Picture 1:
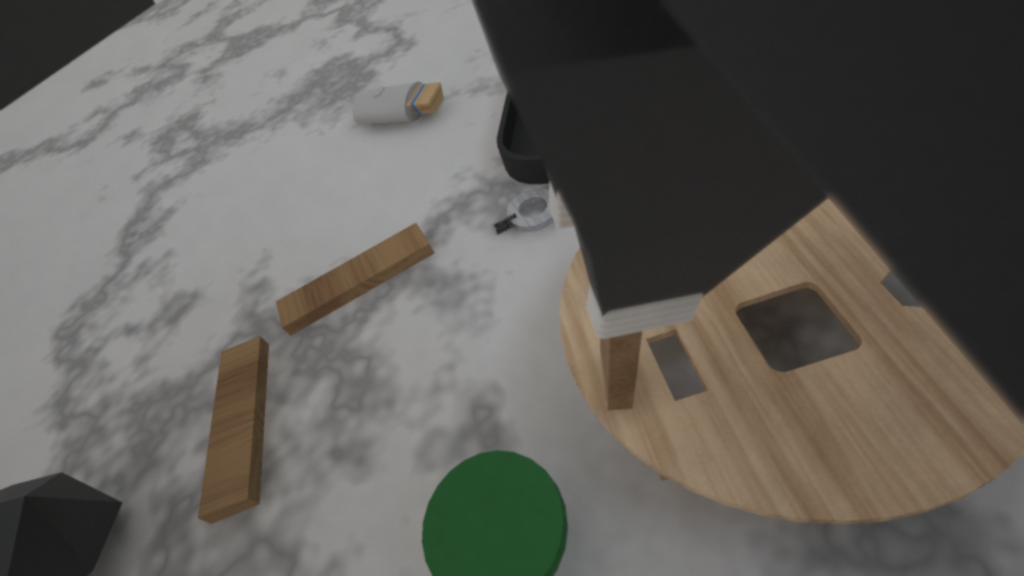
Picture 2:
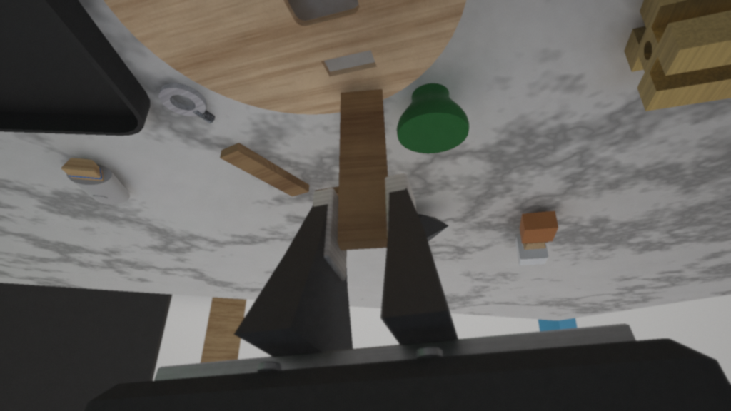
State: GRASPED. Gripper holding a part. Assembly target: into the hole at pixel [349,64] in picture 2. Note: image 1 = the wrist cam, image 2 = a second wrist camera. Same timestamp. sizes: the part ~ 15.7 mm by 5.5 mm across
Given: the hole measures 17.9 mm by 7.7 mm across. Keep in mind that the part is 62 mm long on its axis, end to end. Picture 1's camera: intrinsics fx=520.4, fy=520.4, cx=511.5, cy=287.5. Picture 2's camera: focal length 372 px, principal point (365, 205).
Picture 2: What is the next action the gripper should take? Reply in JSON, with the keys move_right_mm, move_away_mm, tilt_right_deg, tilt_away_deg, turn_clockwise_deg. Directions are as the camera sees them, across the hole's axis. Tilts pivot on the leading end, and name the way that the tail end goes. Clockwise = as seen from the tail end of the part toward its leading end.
{"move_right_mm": -5.1, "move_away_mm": -13.6, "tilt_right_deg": -2, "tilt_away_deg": 8, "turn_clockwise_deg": -12}

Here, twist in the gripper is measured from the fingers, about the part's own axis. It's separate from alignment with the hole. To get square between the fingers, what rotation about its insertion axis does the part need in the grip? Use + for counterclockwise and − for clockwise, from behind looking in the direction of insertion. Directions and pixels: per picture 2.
11°

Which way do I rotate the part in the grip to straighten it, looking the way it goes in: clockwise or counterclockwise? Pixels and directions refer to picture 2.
counterclockwise

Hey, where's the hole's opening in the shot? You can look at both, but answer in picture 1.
(675, 363)

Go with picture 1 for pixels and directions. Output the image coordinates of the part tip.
(615, 378)

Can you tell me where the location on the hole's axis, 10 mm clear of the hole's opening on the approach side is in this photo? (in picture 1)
(673, 340)

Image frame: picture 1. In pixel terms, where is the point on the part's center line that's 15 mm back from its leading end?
(617, 345)

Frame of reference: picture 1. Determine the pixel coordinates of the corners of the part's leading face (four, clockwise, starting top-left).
(599, 349), (622, 348), (632, 408), (607, 410)

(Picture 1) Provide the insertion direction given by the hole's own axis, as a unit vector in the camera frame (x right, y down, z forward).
[0.27, 0.62, 0.74]

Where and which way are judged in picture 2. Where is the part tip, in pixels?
(362, 96)

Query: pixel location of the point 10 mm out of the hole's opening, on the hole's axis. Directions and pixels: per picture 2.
(348, 86)

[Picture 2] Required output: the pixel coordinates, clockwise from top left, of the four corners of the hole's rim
(321, 61), (370, 50), (376, 66), (329, 76)

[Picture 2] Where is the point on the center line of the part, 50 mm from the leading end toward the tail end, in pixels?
(364, 208)

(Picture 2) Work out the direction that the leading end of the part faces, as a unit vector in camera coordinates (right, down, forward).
[-0.02, -0.85, 0.53]

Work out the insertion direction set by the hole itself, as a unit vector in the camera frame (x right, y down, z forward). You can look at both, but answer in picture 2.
[0.02, -0.91, 0.41]

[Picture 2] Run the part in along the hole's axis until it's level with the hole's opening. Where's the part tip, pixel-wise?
(362, 91)

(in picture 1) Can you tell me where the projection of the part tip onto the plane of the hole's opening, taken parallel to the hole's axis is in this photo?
(616, 383)
